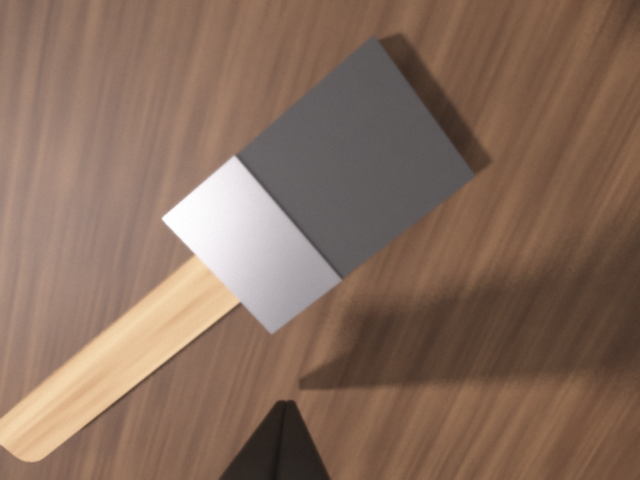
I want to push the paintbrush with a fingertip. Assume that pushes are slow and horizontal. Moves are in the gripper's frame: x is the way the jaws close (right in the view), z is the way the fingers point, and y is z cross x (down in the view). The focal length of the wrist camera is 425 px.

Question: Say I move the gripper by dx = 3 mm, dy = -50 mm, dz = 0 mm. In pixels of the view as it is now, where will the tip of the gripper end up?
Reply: (293, 251)

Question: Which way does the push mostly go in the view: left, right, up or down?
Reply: up

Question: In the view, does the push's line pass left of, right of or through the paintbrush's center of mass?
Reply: Right of it

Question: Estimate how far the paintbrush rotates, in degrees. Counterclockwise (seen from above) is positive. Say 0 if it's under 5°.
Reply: 11
